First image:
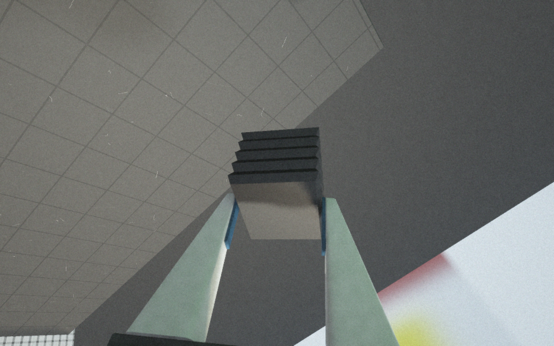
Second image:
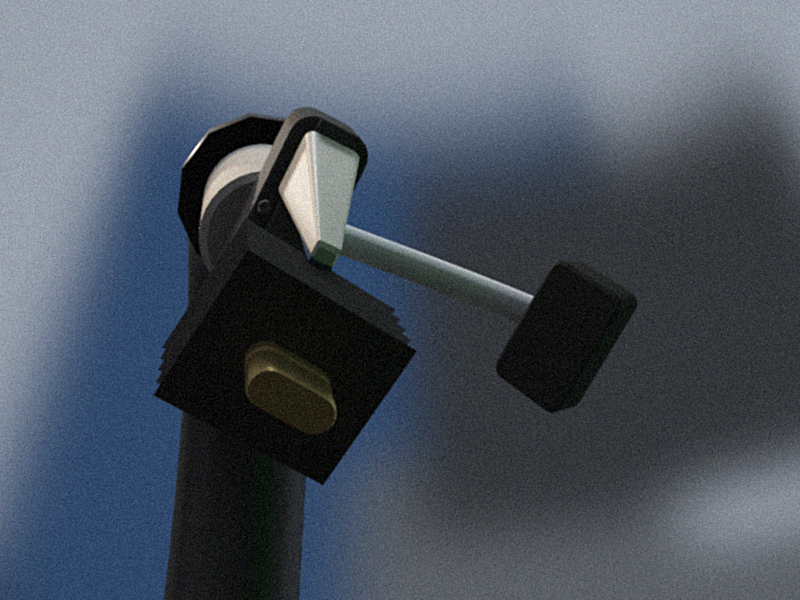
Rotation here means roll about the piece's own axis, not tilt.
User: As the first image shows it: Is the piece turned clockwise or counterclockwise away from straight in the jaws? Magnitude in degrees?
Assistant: counterclockwise, 7°
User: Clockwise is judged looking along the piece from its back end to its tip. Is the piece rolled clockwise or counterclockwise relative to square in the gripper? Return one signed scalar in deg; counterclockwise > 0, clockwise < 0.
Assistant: +7
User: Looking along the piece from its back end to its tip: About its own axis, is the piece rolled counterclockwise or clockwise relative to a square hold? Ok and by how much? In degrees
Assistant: counterclockwise, 7°
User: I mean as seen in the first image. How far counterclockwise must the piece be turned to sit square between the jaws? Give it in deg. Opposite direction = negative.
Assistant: -7
